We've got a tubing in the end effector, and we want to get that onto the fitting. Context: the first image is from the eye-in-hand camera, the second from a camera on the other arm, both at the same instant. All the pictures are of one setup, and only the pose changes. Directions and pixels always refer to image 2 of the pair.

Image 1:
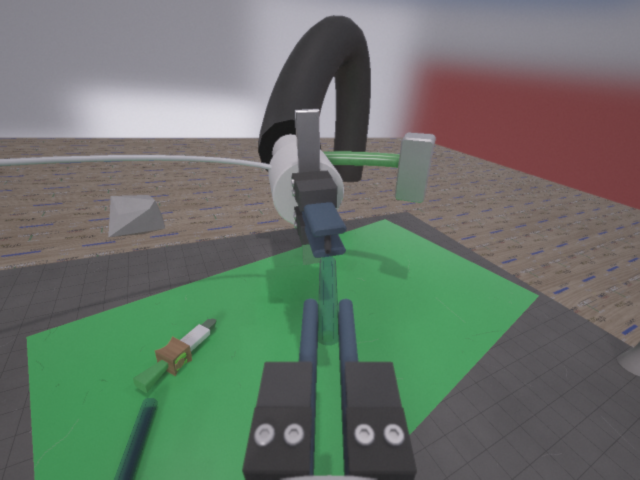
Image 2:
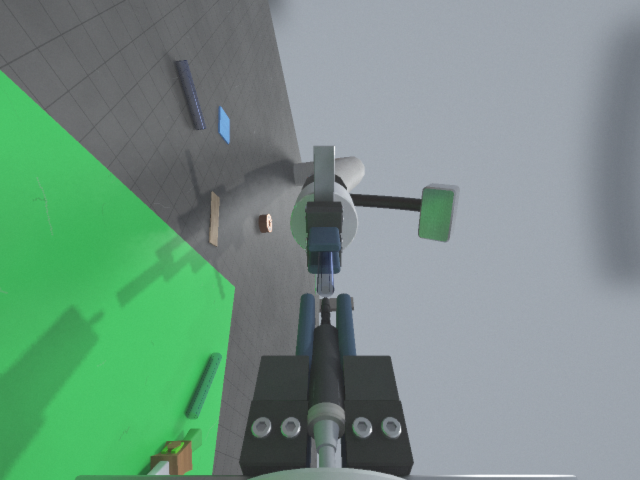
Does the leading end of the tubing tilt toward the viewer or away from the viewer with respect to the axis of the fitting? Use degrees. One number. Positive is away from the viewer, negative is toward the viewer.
0

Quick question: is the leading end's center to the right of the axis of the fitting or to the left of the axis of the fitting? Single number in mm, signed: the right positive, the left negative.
0

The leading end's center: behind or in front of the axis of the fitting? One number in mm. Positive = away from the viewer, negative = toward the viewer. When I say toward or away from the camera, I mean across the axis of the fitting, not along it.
0

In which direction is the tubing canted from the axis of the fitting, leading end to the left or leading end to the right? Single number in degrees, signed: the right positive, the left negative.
0
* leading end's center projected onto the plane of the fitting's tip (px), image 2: (325, 300)

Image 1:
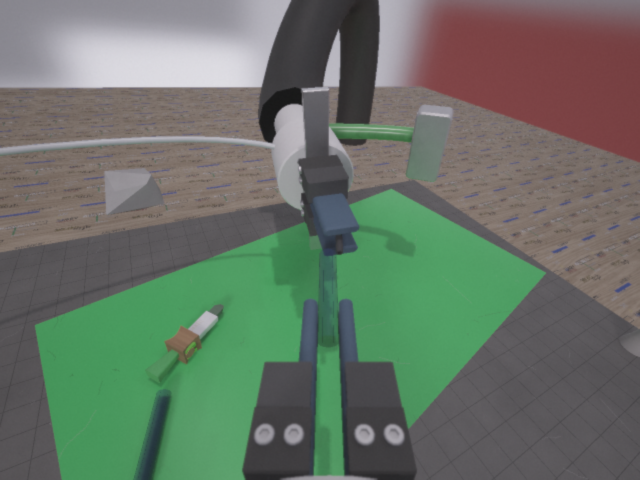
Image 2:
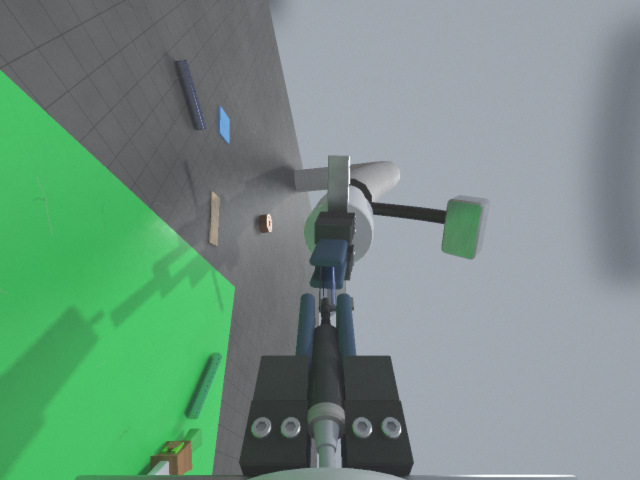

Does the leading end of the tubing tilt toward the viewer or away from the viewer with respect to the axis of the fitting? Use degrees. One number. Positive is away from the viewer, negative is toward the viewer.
0

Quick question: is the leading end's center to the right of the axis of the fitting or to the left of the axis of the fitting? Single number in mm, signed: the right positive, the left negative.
+1

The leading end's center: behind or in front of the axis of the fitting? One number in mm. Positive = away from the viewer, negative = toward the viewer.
+7

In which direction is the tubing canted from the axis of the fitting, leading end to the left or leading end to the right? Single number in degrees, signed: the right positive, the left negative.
0
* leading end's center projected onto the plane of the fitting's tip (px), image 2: (327, 312)
